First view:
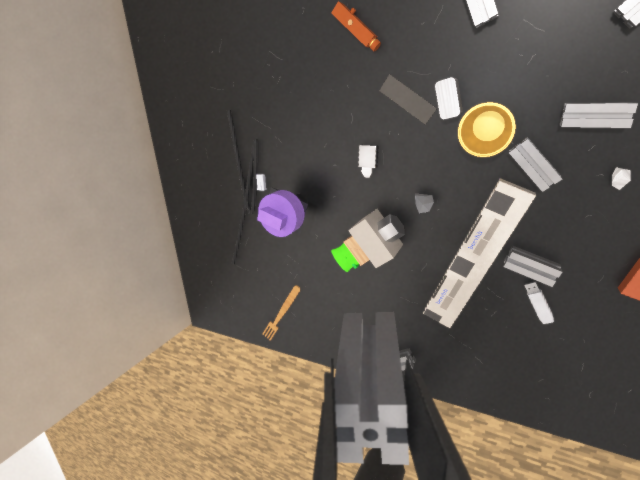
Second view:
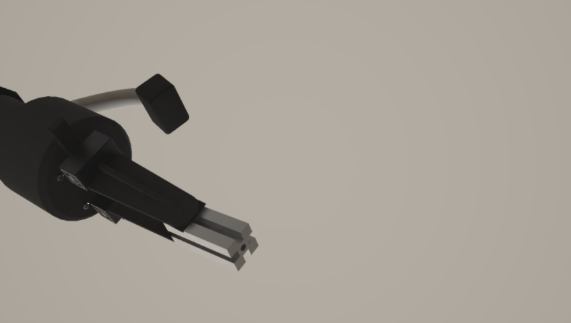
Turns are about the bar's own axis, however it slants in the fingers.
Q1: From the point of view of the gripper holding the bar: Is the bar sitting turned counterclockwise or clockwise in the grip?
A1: counterclockwise
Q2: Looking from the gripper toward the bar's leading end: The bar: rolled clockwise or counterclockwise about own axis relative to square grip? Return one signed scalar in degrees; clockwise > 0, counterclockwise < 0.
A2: -6.6
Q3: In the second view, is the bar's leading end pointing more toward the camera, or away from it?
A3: toward
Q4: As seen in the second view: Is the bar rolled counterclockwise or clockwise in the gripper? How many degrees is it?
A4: clockwise, 6.6 degrees
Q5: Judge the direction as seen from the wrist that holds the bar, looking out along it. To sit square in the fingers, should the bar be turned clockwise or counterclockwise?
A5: clockwise
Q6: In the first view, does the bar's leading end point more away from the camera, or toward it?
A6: away
